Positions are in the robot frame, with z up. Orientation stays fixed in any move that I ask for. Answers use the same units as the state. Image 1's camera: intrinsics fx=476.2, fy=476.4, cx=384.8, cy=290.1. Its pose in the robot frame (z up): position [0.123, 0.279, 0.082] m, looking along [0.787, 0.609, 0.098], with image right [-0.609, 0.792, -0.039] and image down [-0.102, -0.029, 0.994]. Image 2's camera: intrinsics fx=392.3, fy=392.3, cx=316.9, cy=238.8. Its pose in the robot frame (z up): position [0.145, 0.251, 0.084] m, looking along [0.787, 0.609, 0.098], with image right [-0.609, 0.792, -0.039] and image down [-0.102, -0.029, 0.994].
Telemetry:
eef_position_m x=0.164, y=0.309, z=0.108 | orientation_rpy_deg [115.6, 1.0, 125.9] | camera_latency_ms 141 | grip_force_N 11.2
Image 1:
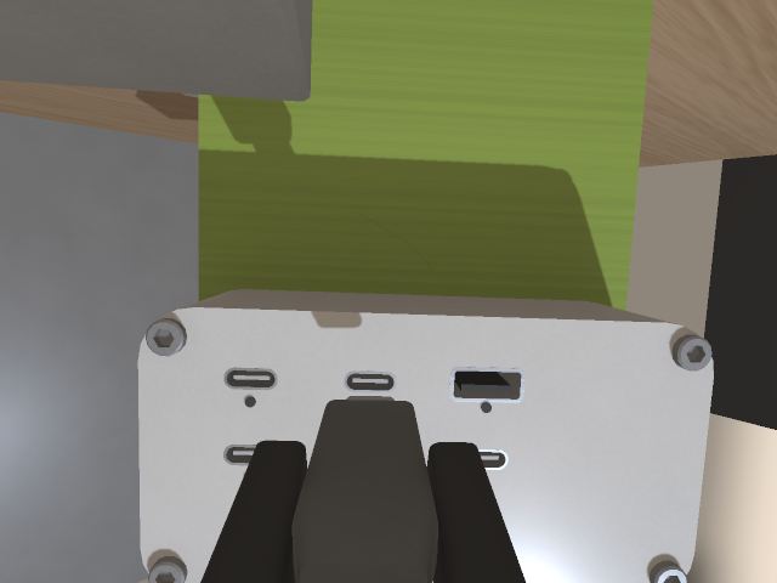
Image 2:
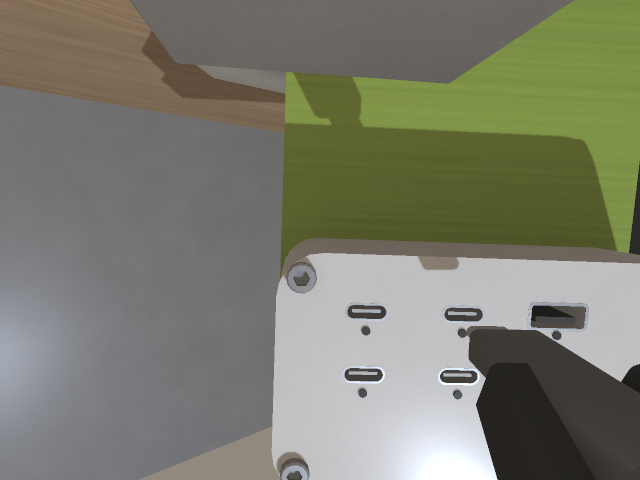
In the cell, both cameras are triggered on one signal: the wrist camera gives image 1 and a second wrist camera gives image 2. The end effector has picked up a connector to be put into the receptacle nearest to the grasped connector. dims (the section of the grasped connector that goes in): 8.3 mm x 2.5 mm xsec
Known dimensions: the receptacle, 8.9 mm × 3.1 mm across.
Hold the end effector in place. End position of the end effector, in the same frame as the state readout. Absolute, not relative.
x=0.164, y=0.309, z=0.108

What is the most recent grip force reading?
11.2 N

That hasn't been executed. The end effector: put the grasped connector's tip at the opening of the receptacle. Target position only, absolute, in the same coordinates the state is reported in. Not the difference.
x=0.173, y=0.316, z=0.108
